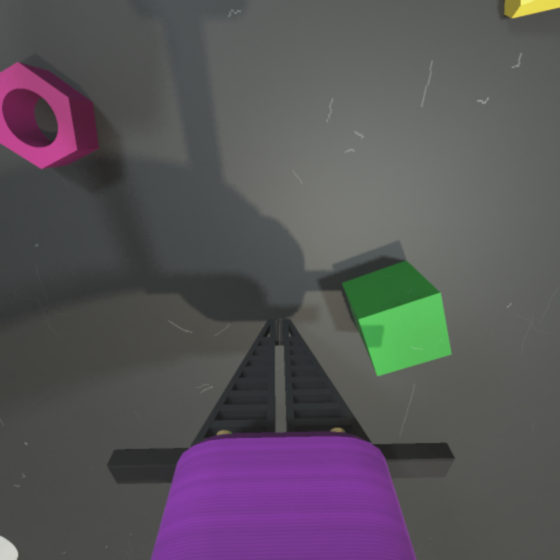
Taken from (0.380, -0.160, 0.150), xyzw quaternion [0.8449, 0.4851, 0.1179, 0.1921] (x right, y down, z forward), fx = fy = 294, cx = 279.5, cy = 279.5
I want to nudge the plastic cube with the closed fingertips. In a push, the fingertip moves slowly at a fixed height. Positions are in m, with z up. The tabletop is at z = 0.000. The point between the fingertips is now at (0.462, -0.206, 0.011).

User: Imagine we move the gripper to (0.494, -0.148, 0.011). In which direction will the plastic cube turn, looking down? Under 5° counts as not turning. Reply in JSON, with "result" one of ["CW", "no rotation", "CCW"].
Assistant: {"result": "CCW"}

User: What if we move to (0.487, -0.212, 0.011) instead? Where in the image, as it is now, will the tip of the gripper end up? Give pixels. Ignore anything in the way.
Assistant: (291, 355)

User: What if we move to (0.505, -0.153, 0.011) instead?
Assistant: (394, 336)
